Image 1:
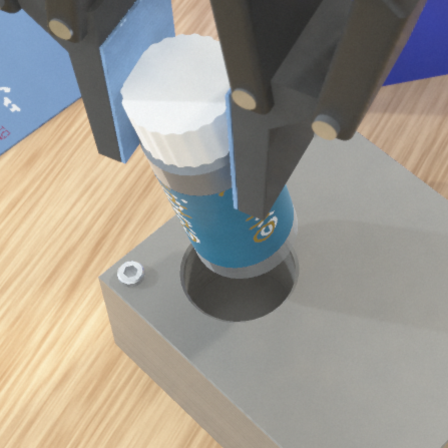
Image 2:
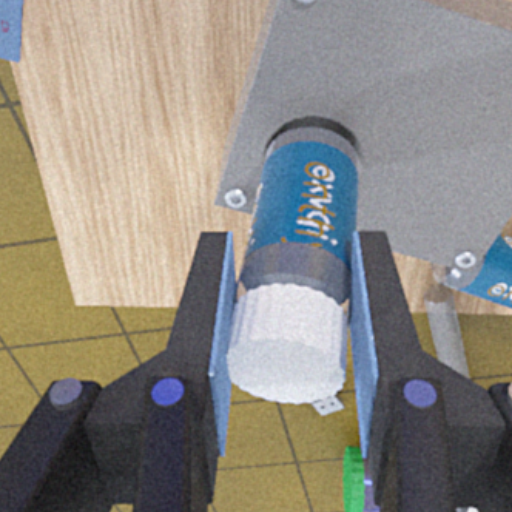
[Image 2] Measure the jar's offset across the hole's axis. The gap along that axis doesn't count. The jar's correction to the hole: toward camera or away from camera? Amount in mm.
Away from camera, 5.1 mm.
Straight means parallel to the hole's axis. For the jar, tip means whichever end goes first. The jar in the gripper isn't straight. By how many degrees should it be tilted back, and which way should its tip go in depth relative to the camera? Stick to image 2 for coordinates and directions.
8°, tip away from the camera
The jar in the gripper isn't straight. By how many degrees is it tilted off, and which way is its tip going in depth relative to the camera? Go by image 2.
8°, tip toward the camera
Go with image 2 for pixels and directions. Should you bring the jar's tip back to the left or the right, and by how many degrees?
The left, 7°
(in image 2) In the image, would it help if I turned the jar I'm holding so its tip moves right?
No
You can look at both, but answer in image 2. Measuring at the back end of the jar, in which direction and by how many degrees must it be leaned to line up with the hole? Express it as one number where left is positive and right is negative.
-7°
